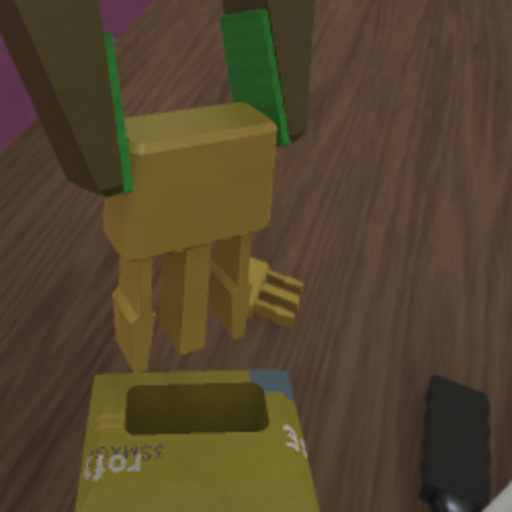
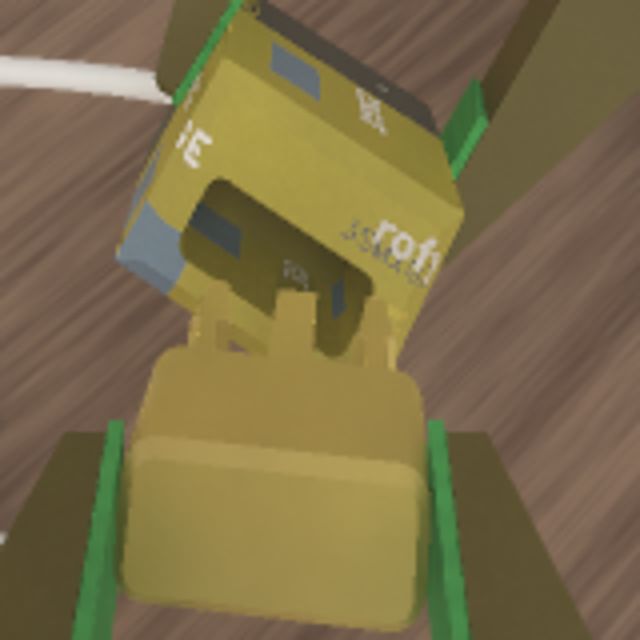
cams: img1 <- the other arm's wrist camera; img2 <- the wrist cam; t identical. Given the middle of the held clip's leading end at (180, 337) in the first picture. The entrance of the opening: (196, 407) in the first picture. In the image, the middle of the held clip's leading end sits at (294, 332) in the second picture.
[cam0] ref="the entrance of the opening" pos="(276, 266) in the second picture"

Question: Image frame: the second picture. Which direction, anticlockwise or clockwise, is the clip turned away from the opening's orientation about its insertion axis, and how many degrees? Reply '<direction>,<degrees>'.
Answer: anticlockwise,26
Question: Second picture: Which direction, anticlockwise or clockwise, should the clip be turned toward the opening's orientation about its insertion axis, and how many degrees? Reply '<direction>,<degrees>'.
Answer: clockwise,26
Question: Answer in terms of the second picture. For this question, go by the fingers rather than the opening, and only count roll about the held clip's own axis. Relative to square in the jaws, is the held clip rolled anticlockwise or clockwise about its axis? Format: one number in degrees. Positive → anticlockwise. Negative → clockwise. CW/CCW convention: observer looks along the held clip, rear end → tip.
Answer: -4
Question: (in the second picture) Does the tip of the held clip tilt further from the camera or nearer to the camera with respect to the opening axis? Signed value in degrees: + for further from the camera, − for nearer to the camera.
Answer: 1
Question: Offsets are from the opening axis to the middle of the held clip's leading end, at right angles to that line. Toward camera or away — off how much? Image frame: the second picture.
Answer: 1.2 mm away from the camera.
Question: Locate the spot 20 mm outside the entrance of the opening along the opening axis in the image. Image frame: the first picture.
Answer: (197, 285)
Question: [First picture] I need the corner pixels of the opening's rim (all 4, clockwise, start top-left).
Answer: (127, 385), (262, 381), (271, 431), (123, 435)
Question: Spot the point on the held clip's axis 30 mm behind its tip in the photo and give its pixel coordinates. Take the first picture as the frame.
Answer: (193, 144)
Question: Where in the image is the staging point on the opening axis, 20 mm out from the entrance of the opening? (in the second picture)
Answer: (273, 360)
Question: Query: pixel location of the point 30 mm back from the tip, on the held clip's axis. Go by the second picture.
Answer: (274, 512)
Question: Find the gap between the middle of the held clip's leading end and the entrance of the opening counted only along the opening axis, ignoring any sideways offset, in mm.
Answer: 11.7 mm
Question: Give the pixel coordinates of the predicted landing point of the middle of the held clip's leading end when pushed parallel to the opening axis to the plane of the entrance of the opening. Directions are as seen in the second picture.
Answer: (294, 279)
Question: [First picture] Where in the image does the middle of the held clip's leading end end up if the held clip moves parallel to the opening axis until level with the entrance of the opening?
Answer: (180, 407)
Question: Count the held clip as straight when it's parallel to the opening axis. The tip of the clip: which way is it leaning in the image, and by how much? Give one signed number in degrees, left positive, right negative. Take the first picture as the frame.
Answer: 3°
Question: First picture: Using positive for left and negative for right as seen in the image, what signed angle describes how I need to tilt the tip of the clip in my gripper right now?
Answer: -3°
